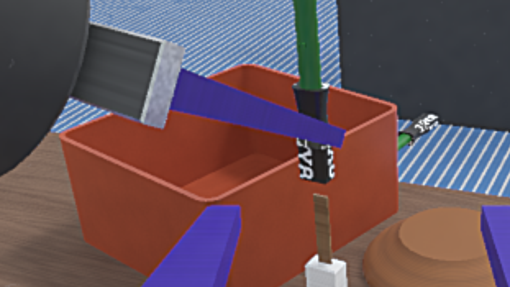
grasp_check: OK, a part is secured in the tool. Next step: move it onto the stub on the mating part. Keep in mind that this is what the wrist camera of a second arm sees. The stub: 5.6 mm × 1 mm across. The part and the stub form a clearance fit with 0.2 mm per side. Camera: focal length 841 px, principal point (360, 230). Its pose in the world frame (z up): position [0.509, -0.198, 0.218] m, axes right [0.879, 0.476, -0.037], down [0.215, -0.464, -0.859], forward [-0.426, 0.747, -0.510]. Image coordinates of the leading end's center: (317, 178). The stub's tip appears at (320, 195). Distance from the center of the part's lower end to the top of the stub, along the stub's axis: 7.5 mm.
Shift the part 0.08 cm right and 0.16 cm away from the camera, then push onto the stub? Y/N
Yes. It's already straight, so go ahead.

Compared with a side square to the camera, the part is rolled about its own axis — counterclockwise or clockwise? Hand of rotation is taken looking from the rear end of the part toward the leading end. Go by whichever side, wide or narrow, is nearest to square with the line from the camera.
clockwise

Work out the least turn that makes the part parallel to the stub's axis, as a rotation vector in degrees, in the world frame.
[0, 0, 0]

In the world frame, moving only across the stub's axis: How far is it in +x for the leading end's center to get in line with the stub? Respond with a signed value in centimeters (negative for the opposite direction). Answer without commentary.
-0.02

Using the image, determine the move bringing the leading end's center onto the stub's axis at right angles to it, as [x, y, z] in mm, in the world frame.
[-0.2, 1.7, 0.0]

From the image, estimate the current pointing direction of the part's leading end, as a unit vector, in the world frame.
[0.00, 0.00, -1.00]
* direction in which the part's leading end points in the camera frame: [0.04, 0.86, 0.51]
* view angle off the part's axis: 63°
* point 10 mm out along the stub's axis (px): (318, 170)
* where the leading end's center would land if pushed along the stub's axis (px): (318, 197)
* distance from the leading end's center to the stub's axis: 0.17 cm
